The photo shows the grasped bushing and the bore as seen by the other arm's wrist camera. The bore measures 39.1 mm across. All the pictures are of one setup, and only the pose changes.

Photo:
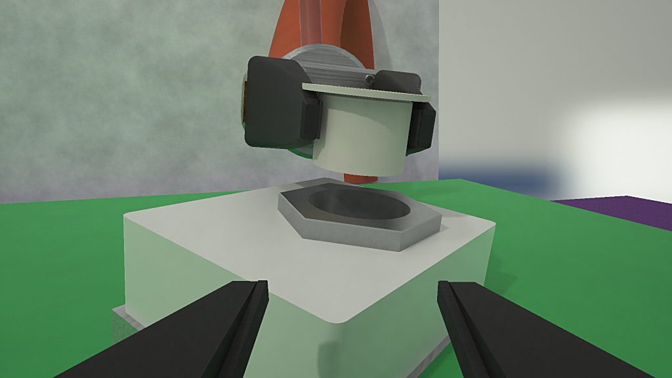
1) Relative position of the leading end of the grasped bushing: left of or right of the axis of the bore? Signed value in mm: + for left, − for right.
2
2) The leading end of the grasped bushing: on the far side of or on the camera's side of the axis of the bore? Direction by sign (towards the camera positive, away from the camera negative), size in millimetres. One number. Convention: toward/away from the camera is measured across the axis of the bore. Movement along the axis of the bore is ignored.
-1
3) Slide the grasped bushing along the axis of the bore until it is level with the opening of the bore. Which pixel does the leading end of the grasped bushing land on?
[353, 201]
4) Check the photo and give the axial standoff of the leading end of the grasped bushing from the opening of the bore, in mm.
14

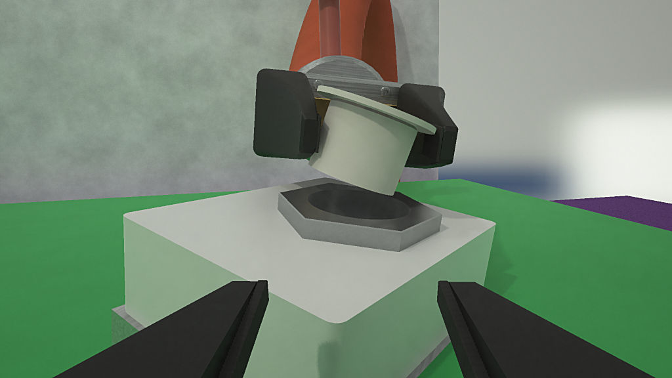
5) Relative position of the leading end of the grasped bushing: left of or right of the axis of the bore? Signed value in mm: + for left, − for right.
4
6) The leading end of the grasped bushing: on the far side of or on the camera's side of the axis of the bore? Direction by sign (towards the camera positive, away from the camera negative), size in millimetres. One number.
-1
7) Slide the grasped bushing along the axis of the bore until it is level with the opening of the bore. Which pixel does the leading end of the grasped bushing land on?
[348, 201]
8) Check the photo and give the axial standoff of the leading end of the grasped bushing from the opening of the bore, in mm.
9

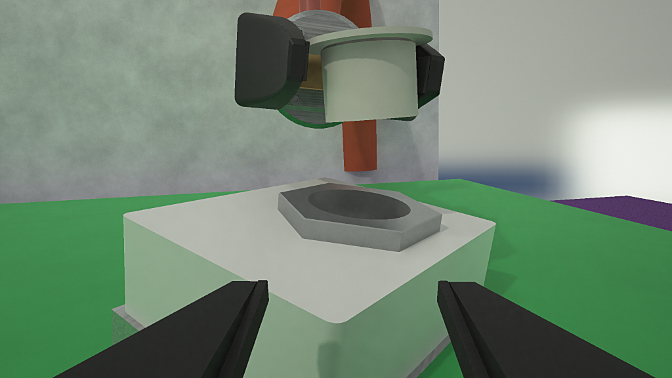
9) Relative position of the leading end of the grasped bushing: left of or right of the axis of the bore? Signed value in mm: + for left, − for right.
-1
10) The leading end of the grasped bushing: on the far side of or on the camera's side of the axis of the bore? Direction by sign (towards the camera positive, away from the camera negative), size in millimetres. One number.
-3
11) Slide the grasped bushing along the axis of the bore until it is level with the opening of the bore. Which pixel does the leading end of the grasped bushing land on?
[361, 200]
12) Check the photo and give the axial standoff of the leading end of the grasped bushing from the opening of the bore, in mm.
32
